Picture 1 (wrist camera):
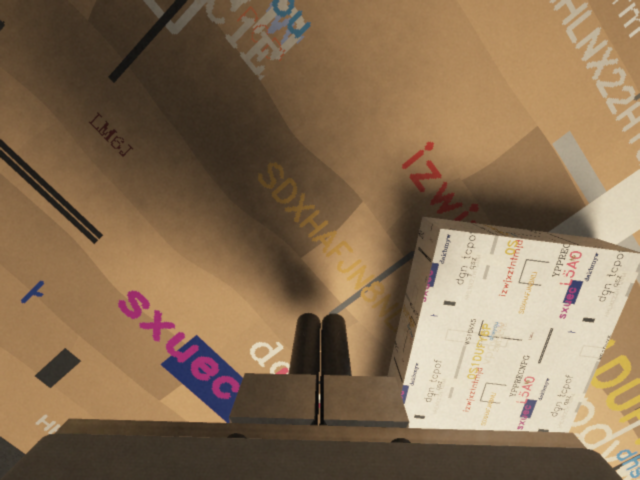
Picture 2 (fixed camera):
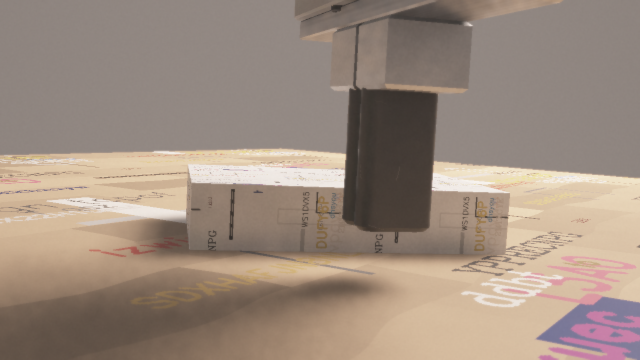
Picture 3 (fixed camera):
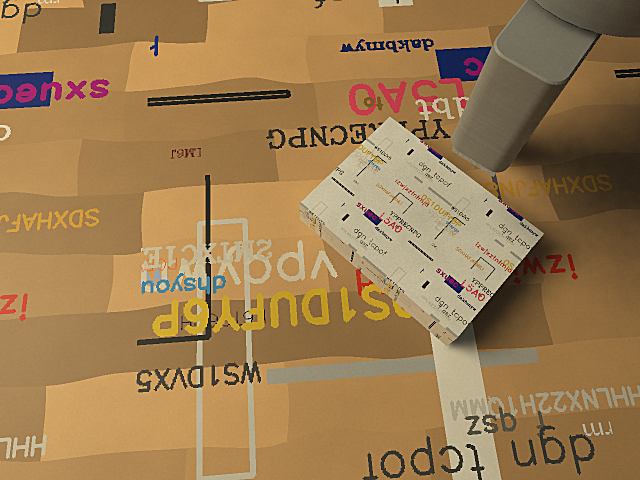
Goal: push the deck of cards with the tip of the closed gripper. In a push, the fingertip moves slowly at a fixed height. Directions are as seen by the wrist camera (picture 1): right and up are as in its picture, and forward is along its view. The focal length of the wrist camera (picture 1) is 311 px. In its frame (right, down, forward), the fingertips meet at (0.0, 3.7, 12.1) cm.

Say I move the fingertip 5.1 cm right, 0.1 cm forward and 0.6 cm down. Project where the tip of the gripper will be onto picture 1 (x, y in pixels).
(451, 347)

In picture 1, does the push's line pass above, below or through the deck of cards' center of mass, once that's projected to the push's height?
Through it

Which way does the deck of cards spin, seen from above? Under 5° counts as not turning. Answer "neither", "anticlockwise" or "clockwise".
neither

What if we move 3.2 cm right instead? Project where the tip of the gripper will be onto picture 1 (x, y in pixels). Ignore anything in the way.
(404, 334)

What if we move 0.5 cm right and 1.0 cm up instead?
(332, 307)

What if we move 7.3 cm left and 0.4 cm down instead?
(133, 343)

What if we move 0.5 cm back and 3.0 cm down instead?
(320, 419)
